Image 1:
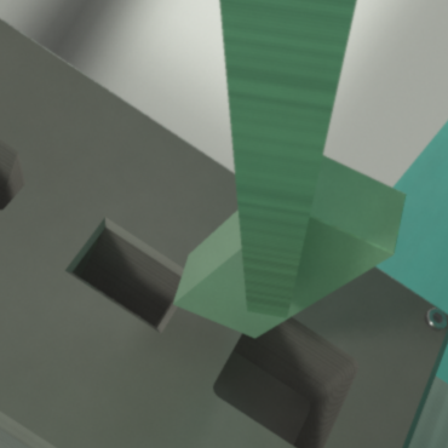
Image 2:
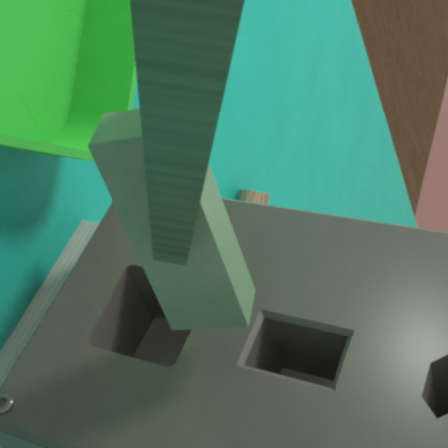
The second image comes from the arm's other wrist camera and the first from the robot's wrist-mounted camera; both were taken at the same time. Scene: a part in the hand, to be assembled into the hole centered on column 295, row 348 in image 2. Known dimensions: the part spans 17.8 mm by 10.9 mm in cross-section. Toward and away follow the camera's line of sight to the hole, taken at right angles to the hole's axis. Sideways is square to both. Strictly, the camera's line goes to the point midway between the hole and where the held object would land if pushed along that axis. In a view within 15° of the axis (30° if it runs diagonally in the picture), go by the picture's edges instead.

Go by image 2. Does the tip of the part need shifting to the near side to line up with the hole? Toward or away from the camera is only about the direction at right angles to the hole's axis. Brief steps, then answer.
Image 2: tip at [214, 310], hole at [295, 348]
Image 1: tip at [221, 296], hole at [132, 273]
Let g be the gap along the axis, d the offset away from image 2's camera, and s the offset to the right in image 2
s ≈ -14.0 mm
In image 2 it looks 12.8 mm out along the axis: 0.54 g + 0.84 d + 0.06 s = 12.8
In image 1 it looks 5.0 mm out along the axis: 0.52 g - 0.7 d - 0.49 s = 5.0
Solving: g = 9.8 mm, d = 9.9 mm
Final answer: yes
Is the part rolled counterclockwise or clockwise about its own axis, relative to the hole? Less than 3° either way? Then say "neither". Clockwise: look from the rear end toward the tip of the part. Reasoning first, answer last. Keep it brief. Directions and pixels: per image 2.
Across its tip, its midline runs from [177, 312] to [252, 308]
Matched to the hole, that would run from [180, 305] to [249, 316]
So it's rolled about 15° counterclockwise
Final answer: counterclockwise
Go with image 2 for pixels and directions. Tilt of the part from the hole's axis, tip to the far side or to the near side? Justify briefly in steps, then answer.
If it were straight, the part would be seen about 37° from end-on
It's seen about 47° from end-on
Its rear end leans 47 - 37 = 10° to the far side, so its tip points to the near side
Final answer: near side
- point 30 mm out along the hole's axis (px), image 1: [178, 198]
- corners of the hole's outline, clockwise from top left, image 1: [107, 223], [189, 277], [158, 325], [73, 269]
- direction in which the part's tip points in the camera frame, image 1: [-0.39, 0.37, 0.84]
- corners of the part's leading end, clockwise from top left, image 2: [182, 294], [255, 290], [248, 327], [172, 330]
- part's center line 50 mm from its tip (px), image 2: [140, 132]
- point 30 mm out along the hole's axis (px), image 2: [268, 267]
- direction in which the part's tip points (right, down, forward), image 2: [0.33, 0.78, 0.53]
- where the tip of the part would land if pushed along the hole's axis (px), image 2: [224, 334]
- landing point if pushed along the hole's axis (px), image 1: [204, 317]
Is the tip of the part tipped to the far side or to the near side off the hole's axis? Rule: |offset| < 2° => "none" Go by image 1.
far side
